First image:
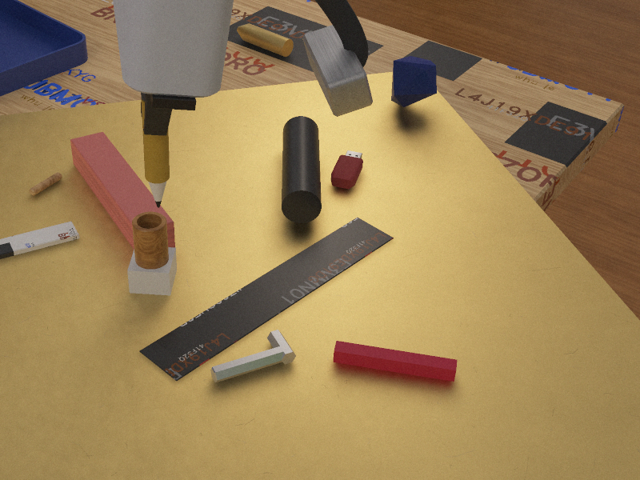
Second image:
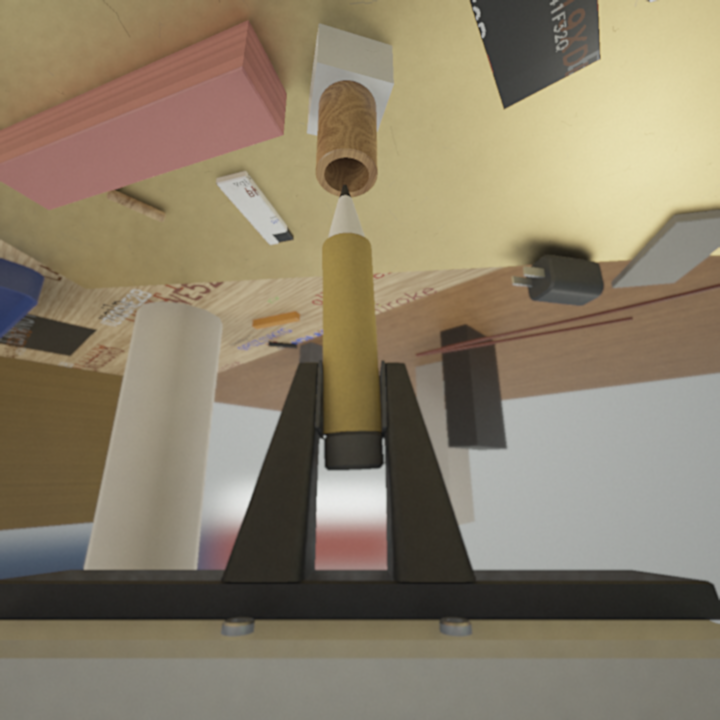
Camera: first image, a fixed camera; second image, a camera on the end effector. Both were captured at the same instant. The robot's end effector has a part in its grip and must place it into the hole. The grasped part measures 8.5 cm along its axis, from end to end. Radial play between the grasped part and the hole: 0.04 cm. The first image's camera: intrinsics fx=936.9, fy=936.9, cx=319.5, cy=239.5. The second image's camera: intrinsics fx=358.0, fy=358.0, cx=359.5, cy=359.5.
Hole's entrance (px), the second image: (346, 176)
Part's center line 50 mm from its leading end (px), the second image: (349, 333)
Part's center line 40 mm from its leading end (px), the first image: (156, 152)
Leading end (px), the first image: (158, 207)
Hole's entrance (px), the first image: (149, 221)
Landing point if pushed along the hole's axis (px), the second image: (345, 161)

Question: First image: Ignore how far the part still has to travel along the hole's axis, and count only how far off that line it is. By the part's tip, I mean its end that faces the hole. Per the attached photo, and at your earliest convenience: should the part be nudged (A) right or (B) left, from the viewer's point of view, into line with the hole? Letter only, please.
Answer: B

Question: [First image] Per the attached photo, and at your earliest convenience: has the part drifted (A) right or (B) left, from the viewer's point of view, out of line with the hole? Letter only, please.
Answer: A
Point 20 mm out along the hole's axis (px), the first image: (147, 194)
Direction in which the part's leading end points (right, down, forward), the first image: [-0.08, 0.77, 0.63]

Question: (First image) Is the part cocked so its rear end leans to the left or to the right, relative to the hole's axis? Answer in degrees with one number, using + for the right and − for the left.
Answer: 1
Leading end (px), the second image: (344, 186)

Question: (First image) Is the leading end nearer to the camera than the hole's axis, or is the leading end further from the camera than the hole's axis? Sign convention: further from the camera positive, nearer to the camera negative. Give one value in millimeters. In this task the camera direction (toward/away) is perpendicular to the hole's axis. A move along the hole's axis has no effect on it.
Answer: 0.5

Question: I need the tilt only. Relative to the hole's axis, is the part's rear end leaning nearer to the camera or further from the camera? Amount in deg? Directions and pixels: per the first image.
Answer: Nearer, 2 degrees

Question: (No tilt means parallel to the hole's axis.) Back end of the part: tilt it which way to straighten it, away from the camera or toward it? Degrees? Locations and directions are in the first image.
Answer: Away from the camera, 2°
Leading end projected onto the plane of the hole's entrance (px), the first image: (159, 220)
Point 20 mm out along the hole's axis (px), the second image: (346, 226)

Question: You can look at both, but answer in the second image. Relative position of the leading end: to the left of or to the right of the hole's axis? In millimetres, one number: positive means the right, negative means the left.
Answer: -0.5

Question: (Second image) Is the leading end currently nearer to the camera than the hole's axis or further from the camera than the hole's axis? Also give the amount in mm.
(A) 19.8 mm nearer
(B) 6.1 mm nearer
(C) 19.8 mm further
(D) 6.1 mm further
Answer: B
